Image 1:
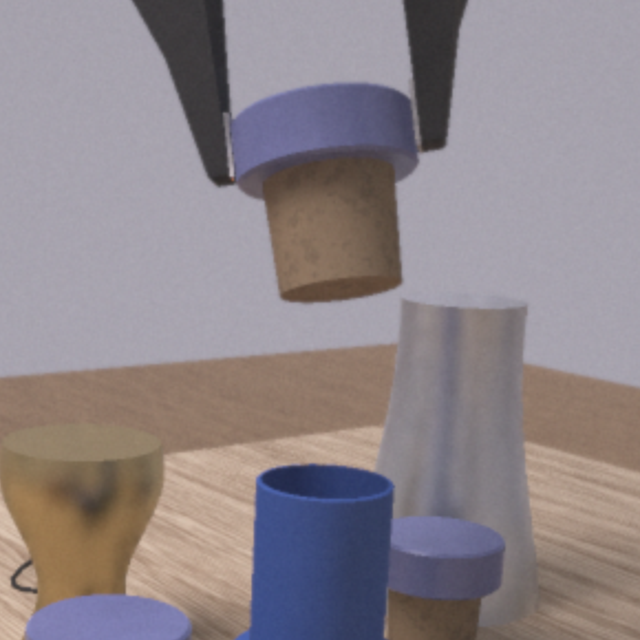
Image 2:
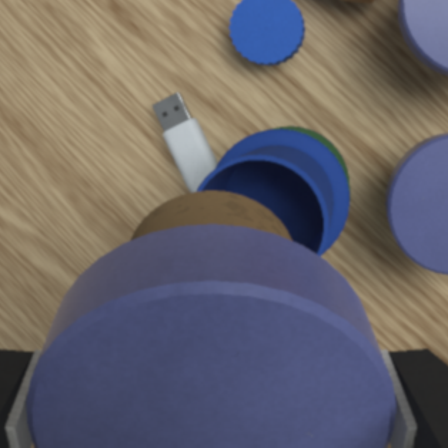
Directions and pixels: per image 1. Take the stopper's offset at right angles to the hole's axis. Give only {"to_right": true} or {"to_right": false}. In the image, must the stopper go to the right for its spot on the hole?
{"to_right": false}

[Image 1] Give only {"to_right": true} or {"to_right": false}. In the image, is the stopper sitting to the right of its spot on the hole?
{"to_right": true}

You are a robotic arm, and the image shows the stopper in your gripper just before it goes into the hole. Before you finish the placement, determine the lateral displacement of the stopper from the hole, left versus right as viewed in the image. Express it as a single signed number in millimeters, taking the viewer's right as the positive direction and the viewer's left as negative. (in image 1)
+1 mm

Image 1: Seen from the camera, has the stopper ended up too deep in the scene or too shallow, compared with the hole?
Too shallow

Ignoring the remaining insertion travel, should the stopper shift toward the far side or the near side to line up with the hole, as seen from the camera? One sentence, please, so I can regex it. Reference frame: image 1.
It should shift toward the far side.

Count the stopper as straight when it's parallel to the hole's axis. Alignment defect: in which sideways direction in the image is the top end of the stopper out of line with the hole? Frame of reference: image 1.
Left

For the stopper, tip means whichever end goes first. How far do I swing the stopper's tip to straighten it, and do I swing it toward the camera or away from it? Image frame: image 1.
17°, away from the camera

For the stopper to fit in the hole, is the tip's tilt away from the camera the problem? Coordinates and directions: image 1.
No

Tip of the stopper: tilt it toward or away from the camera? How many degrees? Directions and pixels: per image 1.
Away, 17°
